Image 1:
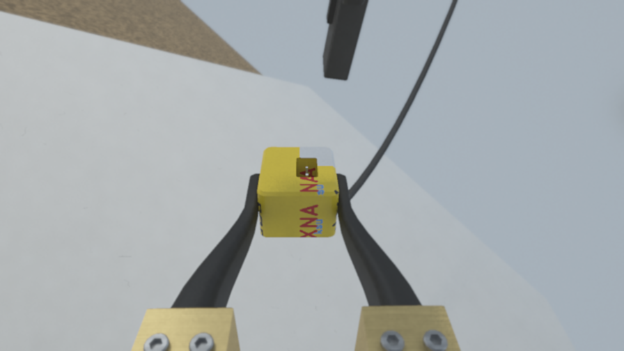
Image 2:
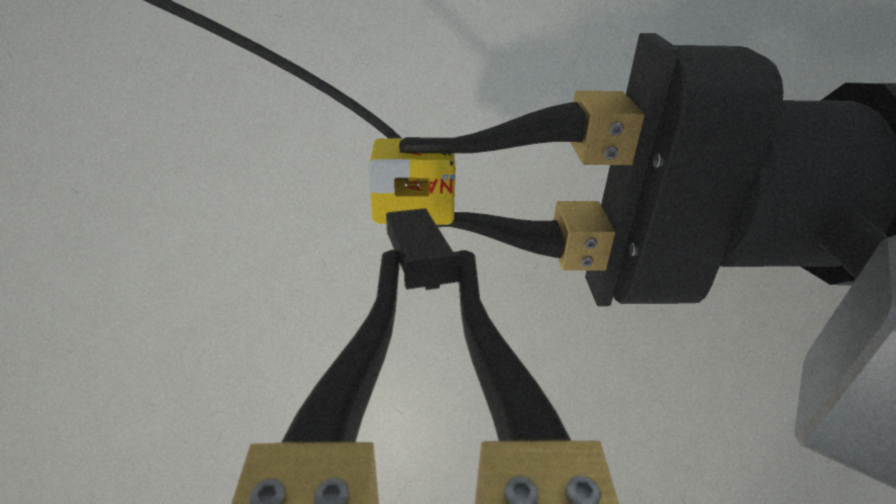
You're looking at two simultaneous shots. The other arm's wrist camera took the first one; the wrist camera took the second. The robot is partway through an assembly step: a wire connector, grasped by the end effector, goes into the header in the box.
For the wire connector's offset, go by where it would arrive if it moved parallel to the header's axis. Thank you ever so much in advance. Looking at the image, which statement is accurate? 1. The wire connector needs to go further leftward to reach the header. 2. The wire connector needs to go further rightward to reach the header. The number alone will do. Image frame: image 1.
1
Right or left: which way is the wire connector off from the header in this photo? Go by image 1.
It's off to the right.
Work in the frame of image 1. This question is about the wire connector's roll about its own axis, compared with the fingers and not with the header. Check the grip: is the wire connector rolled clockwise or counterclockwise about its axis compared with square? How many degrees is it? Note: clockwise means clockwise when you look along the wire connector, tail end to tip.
1° counterclockwise
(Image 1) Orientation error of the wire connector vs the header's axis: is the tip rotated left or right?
Left
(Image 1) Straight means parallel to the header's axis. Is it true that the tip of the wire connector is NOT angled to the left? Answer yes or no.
no
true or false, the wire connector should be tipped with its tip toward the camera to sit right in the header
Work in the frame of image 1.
true
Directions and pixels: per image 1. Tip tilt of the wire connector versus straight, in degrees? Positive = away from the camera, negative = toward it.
+14°
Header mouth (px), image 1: (306, 167)
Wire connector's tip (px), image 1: (334, 68)
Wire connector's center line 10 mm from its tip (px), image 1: (342, 34)
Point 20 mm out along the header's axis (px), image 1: (307, 110)
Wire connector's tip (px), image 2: (406, 220)
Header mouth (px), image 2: (411, 187)
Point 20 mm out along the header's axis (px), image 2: (410, 218)
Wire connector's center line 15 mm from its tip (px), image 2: (419, 245)
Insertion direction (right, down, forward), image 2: [-0.03, -0.58, 0.82]
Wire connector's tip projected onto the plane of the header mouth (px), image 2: (410, 167)
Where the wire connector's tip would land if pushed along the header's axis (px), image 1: (328, 166)
